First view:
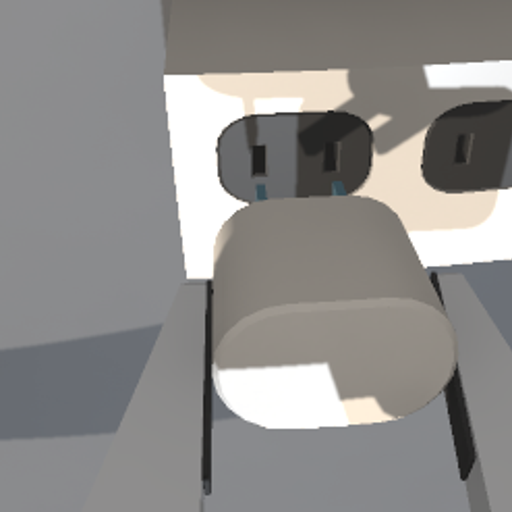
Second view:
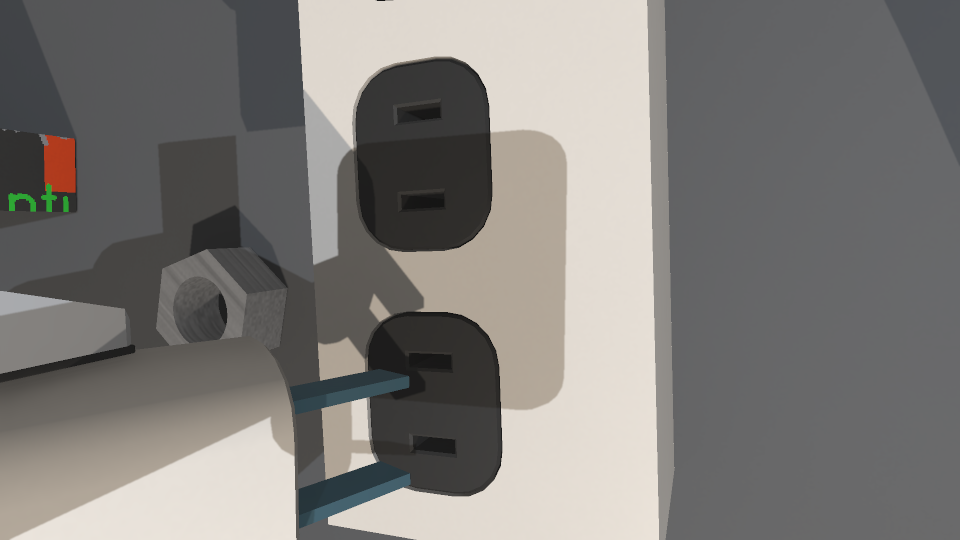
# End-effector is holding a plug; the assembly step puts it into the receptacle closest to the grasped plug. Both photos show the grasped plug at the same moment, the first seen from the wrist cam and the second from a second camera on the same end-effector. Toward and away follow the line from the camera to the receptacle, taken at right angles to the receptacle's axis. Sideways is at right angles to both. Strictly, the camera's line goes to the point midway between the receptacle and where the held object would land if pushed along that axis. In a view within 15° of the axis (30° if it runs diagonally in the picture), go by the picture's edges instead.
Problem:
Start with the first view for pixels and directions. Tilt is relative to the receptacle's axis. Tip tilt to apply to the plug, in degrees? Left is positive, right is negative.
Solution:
-3.3°
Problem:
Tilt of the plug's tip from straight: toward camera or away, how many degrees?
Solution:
Away, 21.8°
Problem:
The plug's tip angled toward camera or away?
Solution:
away
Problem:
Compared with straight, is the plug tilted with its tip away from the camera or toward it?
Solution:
It's tilted with its tip away from the camera.
